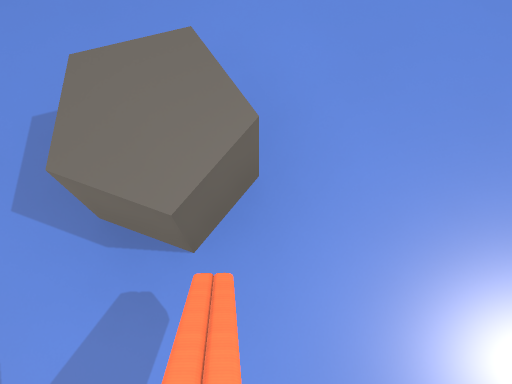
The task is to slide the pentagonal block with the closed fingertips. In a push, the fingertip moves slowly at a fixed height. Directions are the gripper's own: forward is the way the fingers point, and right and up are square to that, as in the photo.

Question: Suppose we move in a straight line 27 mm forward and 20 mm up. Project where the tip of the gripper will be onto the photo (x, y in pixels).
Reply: (215, 159)

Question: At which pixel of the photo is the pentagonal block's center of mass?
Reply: (162, 147)

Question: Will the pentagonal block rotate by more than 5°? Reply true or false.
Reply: true
